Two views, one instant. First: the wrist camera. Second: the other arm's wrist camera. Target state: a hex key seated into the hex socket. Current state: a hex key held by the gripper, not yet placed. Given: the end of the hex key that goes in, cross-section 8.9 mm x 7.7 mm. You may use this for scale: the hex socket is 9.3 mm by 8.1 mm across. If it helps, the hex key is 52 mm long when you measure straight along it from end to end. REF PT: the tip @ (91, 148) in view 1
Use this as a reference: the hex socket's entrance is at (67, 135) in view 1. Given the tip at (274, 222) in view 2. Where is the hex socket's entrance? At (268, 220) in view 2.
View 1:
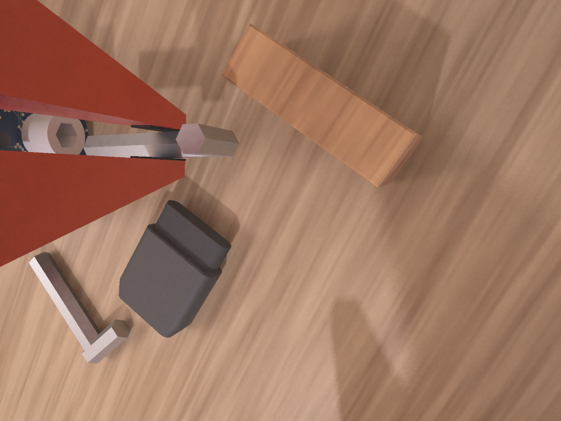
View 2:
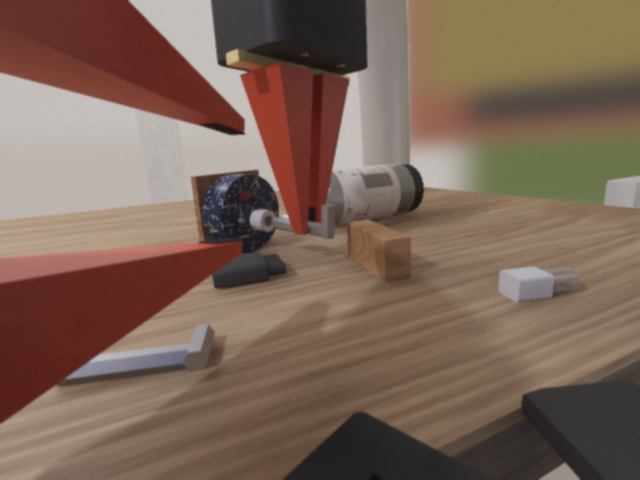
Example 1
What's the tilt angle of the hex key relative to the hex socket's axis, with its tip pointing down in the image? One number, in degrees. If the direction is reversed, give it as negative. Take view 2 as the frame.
-2

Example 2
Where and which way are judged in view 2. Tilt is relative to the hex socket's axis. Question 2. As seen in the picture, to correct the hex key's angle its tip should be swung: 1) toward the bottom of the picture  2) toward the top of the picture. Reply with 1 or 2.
1

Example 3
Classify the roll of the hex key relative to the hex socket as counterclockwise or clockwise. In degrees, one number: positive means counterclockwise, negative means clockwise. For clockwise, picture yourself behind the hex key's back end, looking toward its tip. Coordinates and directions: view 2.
-2

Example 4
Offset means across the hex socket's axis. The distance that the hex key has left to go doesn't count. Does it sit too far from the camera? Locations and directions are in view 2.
No.

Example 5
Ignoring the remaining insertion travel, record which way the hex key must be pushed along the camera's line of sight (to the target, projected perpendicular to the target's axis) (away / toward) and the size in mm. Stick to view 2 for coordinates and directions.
Away, 4 mm

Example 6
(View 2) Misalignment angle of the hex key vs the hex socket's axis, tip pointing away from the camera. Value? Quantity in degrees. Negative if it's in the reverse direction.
-2

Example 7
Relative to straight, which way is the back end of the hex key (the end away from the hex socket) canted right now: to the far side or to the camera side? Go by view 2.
Far side

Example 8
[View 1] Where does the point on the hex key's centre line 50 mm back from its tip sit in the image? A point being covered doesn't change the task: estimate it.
(228, 142)

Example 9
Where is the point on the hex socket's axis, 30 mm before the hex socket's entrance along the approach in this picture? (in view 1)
(139, 134)

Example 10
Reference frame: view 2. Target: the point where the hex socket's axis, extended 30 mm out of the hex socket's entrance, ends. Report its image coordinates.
(298, 224)

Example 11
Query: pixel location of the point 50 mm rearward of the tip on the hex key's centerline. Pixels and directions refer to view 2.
(331, 231)

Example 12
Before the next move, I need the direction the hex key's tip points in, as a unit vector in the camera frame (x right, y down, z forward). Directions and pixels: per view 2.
[-0.80, -0.14, 0.58]

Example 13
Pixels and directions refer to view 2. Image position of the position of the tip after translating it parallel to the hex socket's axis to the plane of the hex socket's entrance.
(264, 221)

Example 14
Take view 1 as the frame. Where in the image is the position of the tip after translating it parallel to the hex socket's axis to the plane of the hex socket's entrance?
(67, 148)

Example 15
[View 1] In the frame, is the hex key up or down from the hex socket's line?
It's down from the line in the frame.
